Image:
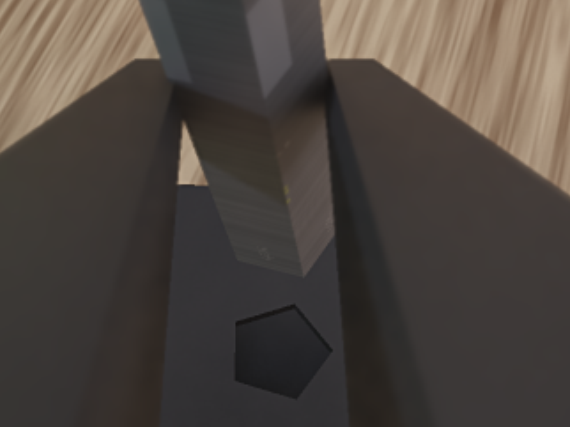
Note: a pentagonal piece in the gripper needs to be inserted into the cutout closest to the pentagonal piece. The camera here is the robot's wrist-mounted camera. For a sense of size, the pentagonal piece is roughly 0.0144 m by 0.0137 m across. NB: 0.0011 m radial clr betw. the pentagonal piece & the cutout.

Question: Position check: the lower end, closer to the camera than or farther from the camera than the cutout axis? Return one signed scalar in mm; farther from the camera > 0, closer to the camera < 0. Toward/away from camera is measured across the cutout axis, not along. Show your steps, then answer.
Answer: Lower end at (285, 229), cutout at (279, 351)
Gap along the axis ≈ 38.2 mm
Pushed straight in, it lands at (278, 324)
Its miss has a component of 26.4 px farther from the camera
Scale that way ≈ 5.62 px/mm
Offset = 26.4 / 5.62 = 4.7 mm
Answer: 4.7
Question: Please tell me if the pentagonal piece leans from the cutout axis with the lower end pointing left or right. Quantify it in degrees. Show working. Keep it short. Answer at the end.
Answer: Lower end at (285, 229)
30 mm back along its center line: (259, 122)
If it were straight, that would be at (292, 108)
The difference has a component of 32.4 px left
At about 9.6 px/mm, that's 32.4 / 9.6 = 3.4 mm
Its top leans asin(3.4 / 30) = 7° that way, so its lower end points right
Answer: Right, 7°
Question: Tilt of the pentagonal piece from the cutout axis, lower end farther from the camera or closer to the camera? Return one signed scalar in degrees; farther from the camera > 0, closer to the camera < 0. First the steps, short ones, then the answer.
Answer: Lower end at (285, 229)
30 mm back along its center line: (259, 122)
If it were straight, that would be at (292, 108)
The difference has a component of 15.0 px closer to the camera
At about 8.14 px/mm, that's 15.0 / 8.14 = 1.8 mm
Its top leans asin(1.8 / 30) = 3° that way, so its lower end points farther from the camera
Answer: 3
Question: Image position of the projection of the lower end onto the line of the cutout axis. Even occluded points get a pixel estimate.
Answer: (285, 261)
